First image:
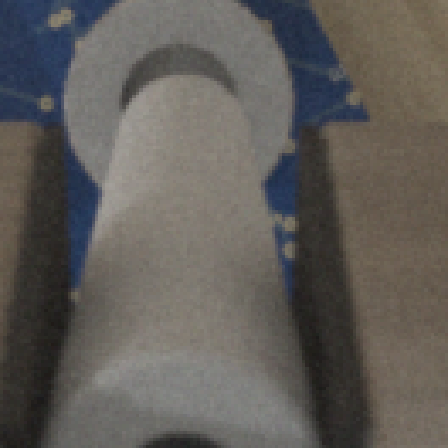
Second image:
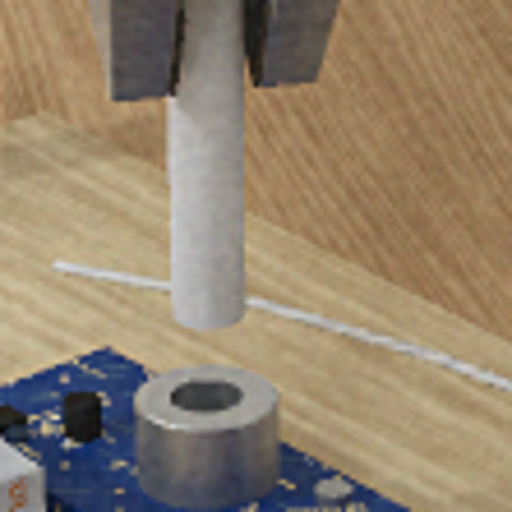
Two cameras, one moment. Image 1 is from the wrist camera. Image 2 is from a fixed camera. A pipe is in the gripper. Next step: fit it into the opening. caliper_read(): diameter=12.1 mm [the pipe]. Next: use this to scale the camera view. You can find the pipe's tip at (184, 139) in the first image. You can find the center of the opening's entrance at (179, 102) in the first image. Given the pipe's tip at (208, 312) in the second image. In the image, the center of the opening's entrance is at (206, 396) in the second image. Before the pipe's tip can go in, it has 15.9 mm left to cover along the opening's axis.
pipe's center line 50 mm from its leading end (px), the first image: (182, 342)
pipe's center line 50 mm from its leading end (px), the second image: (205, 30)
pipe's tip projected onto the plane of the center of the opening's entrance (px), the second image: (210, 398)
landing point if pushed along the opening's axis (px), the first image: (183, 114)
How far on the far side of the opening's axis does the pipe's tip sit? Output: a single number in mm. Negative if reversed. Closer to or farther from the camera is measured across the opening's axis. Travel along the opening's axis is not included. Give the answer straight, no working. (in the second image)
-1.1
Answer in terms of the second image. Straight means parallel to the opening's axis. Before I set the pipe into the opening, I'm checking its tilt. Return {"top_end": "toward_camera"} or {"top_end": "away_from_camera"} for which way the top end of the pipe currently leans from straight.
{"top_end": "toward_camera"}
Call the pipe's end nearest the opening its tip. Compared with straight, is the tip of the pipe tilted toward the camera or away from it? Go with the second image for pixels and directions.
The tip is tilted 3° away from the camera.
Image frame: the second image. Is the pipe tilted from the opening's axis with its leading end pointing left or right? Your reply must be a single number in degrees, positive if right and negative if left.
0
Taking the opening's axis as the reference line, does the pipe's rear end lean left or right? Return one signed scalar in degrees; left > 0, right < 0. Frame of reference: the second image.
0
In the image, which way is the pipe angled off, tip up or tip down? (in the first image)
Tip up
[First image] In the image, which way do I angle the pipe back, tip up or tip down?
Tip down
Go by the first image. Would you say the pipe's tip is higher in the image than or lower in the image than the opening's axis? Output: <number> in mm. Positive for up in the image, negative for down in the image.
-1.2
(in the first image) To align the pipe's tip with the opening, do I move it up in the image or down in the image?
up
